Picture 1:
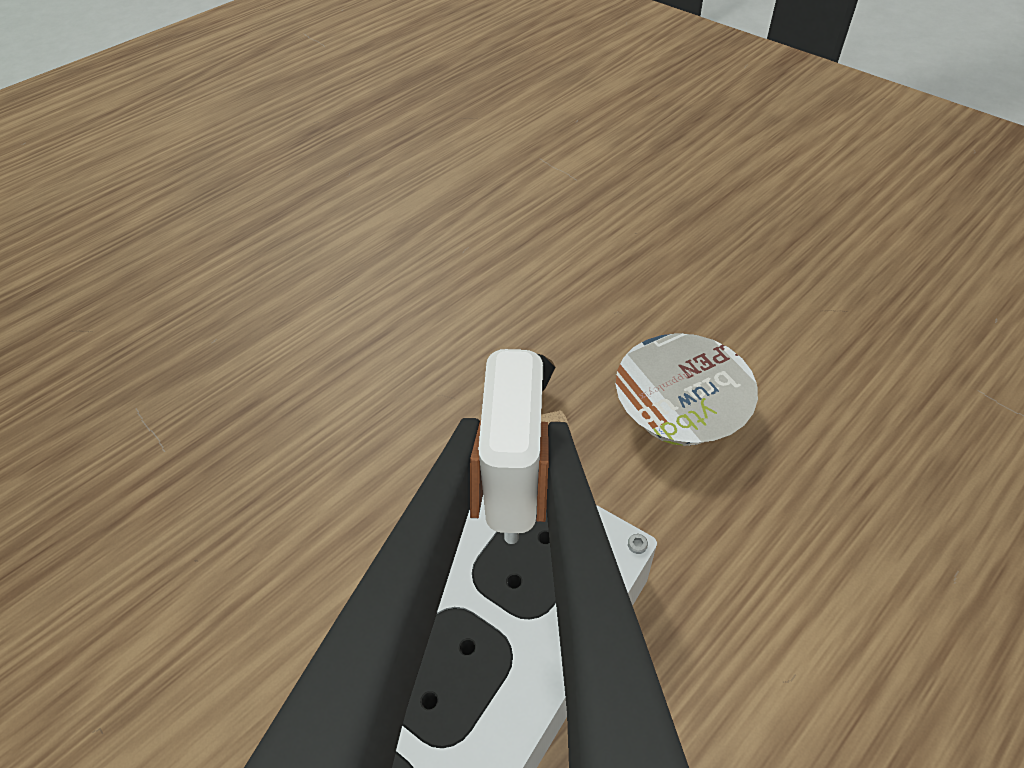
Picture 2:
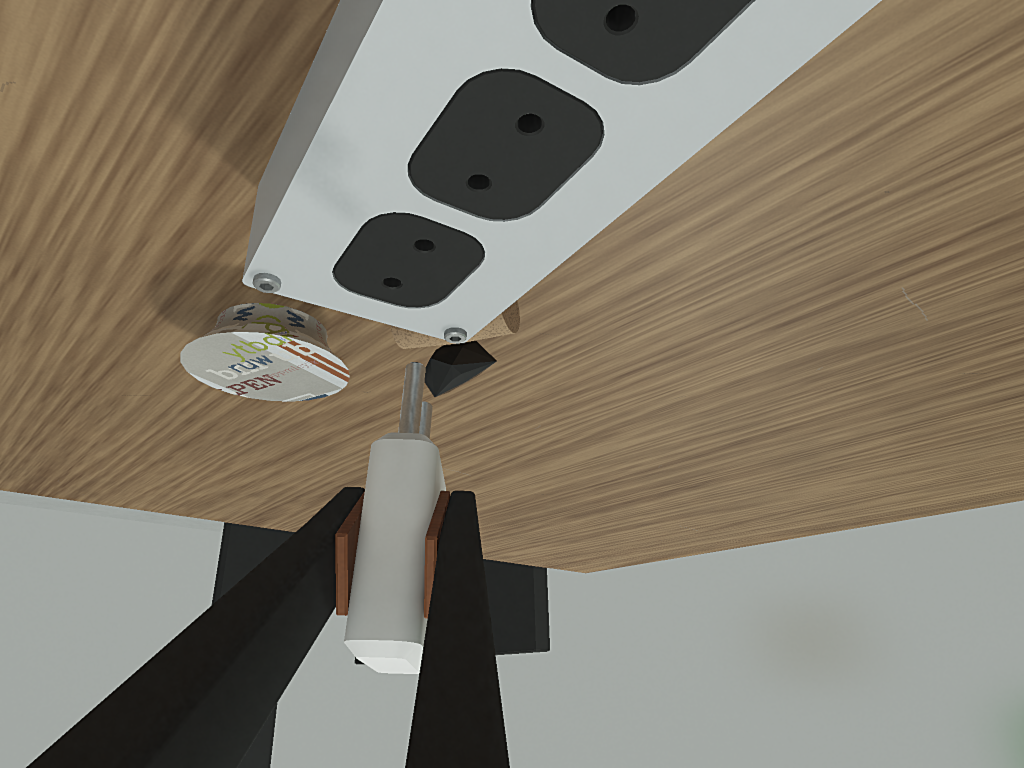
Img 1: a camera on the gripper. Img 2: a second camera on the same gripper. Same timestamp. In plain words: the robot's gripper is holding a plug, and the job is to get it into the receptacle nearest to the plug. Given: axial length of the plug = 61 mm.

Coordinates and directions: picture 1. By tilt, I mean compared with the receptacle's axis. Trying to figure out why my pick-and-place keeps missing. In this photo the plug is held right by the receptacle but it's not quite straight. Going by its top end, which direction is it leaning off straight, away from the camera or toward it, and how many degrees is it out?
Toward the camera, 5°
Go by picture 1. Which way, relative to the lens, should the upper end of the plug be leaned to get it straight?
Away from the lens
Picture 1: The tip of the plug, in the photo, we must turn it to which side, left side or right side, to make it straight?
right
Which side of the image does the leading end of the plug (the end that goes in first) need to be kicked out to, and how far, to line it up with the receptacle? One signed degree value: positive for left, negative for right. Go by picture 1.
-2°
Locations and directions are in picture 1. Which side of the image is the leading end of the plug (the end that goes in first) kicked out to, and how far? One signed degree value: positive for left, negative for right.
2°
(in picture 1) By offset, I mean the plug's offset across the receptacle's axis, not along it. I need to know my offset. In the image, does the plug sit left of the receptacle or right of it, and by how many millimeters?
Left of it, 3.9 mm
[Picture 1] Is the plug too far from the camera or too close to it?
Too far from the camera, by 2.4 mm.
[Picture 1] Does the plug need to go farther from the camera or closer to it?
Closer to the camera, by 2.4 mm.
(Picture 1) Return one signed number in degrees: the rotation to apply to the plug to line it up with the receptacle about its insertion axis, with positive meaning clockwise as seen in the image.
32
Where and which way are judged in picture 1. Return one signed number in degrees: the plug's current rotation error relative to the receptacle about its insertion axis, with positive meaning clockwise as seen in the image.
-32
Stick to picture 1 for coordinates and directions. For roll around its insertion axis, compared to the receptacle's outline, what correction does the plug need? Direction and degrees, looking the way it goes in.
Clockwise 32°
